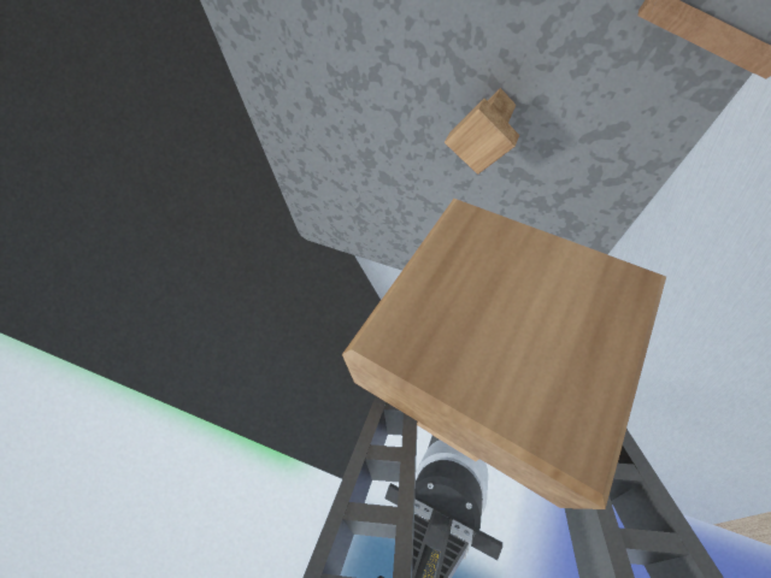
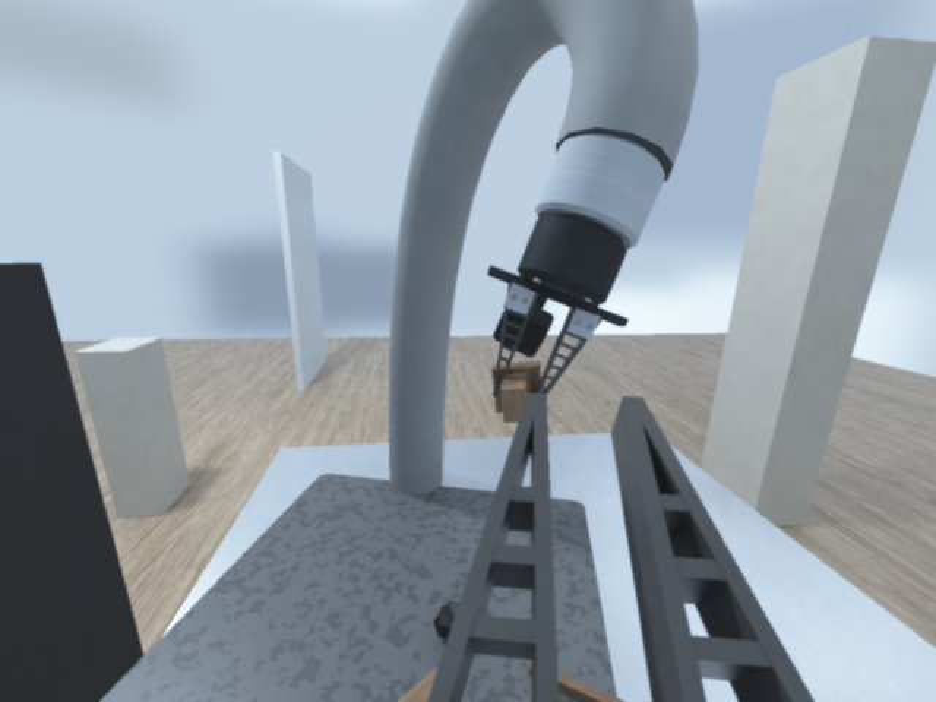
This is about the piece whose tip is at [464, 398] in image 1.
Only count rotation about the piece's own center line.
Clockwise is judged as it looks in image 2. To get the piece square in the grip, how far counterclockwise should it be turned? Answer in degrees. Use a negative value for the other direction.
-27
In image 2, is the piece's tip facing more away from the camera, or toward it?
Toward
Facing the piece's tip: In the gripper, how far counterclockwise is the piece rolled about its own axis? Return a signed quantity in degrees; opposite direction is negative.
27
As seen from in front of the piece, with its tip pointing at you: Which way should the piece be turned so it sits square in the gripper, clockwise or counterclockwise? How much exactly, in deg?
Clockwise, 27°
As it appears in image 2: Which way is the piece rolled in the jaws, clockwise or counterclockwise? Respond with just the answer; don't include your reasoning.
Counterclockwise
